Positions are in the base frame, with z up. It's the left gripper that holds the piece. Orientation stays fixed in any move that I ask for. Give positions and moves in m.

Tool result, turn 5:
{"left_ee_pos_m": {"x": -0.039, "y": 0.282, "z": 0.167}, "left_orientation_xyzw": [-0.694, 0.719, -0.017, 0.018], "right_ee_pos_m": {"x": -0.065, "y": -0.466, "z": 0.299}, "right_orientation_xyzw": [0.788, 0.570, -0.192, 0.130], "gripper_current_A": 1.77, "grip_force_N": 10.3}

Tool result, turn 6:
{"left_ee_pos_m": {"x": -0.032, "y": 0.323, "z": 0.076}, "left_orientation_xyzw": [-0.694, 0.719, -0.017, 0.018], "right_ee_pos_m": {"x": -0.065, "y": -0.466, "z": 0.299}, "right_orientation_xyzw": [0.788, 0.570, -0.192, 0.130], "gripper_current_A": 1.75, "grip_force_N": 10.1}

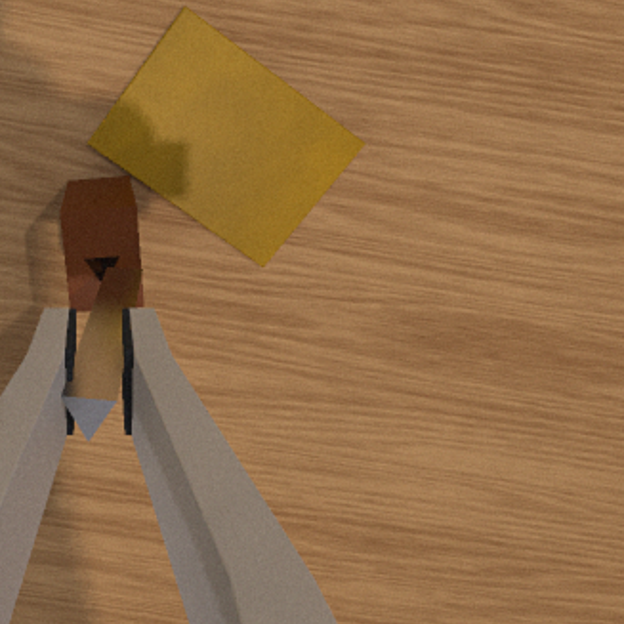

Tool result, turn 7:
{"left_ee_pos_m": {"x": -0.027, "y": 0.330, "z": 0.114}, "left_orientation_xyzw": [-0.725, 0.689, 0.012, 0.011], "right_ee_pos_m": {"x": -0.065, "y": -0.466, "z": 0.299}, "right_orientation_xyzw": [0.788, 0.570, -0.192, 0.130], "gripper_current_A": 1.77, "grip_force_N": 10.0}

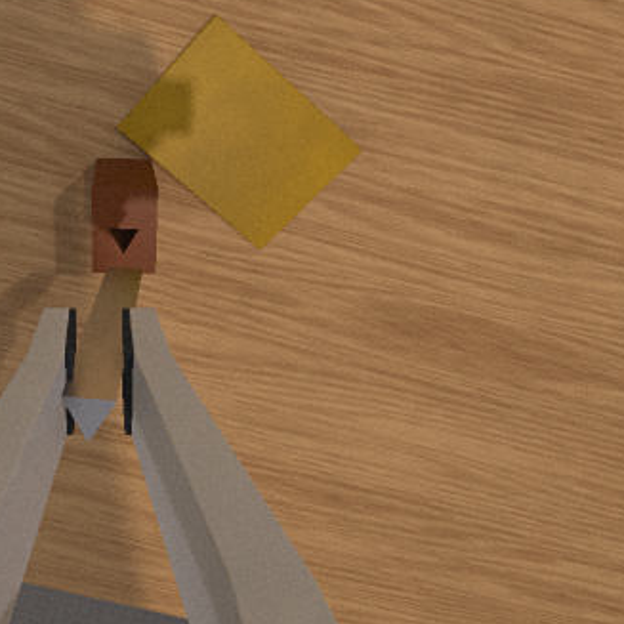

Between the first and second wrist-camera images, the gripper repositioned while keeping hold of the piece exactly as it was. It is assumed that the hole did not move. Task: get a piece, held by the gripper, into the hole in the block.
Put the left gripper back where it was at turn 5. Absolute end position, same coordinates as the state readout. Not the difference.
{"x": -0.039, "y": 0.282, "z": 0.167}
